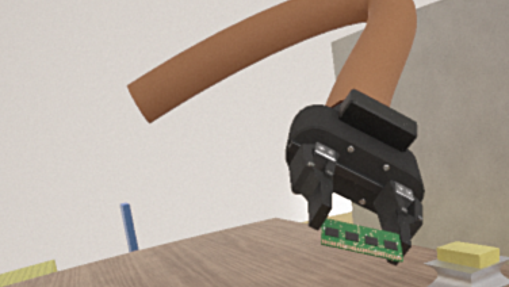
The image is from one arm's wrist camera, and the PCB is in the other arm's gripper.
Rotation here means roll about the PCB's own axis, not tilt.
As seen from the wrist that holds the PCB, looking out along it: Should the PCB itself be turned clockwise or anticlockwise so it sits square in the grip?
anticlockwise

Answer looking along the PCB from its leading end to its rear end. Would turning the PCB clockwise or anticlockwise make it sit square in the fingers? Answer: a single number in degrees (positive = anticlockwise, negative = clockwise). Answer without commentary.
-14

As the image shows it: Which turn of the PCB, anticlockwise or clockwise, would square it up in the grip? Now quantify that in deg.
14° clockwise
